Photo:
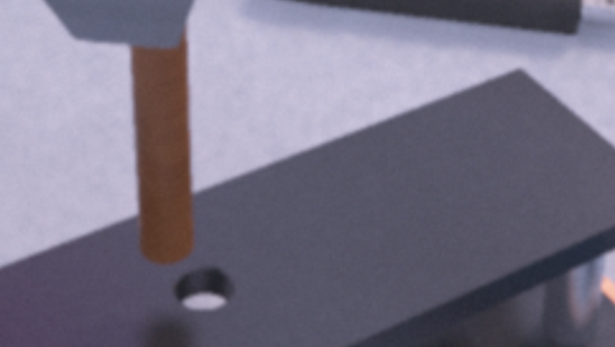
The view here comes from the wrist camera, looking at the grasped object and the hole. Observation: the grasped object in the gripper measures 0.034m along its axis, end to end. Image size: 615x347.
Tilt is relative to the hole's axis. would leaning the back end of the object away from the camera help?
yes
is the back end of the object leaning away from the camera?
no
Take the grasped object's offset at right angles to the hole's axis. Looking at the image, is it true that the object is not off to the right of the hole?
Yes
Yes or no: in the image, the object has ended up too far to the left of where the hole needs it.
Yes
